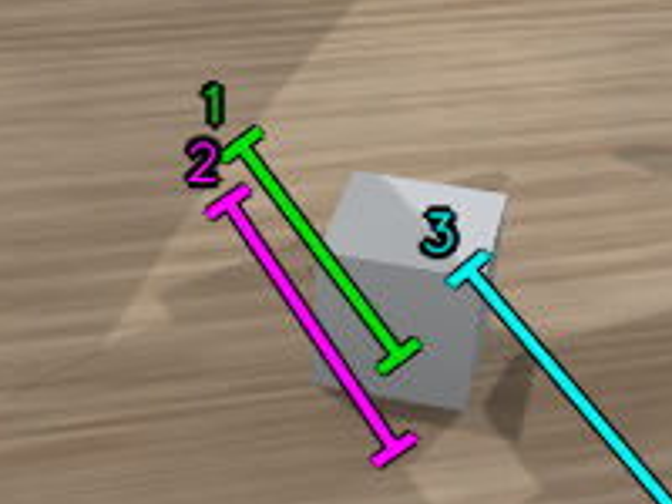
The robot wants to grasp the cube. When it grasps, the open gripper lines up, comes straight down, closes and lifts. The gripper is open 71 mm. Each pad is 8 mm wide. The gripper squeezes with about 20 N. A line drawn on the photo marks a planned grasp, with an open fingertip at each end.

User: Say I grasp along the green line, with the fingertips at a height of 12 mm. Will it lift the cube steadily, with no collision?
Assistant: No
